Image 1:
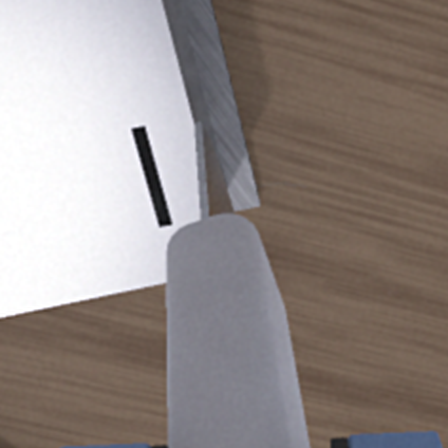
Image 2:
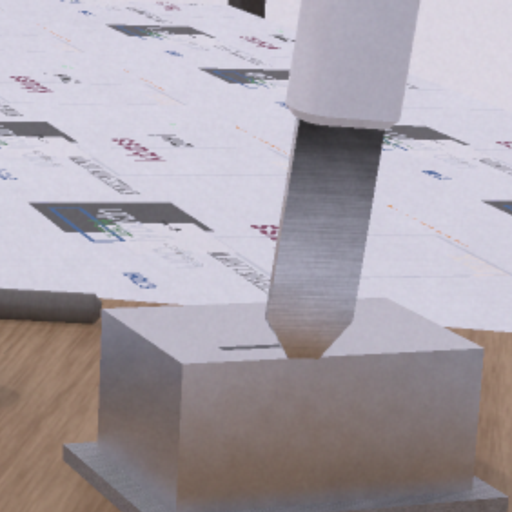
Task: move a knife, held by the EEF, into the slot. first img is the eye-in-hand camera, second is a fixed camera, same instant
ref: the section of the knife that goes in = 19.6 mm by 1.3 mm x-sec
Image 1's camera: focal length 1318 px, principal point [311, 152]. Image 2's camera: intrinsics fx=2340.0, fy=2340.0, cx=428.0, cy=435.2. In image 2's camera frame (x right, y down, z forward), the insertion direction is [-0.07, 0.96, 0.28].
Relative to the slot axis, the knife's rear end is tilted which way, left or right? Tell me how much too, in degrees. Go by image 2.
5.5° right
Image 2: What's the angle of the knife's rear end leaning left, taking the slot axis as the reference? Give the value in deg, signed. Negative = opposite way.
-5.5
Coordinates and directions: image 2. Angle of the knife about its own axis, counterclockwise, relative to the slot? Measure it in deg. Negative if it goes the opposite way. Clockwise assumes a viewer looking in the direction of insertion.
5.4
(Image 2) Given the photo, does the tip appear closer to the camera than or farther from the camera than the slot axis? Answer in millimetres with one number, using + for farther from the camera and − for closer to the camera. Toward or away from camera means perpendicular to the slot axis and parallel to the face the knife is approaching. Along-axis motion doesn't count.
-9.8
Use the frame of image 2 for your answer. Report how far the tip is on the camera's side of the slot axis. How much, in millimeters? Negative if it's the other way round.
9.8
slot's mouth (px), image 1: [152, 177]
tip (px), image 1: [214, 154]
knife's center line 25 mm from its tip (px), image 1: [220, 213]
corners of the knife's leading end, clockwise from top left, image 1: [206, 138], [209, 137], [221, 170], [218, 171]
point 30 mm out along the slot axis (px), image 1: [147, 267]
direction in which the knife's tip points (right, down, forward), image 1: [-0.11, -0.38, 0.92]
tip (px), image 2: [302, 358]
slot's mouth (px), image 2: [268, 346]
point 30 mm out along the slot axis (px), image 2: [276, 200]
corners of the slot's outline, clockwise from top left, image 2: [218, 347], [312, 342], [318, 345], [223, 350]
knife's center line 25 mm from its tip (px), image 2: [322, 236]
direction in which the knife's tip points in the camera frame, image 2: [-0.17, 0.95, 0.27]
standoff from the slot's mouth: 0.4 mm
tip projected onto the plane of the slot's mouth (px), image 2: [302, 360]
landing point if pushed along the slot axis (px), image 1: [214, 153]
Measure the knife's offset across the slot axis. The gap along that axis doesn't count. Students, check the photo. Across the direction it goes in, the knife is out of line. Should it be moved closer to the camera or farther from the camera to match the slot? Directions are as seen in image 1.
Farther
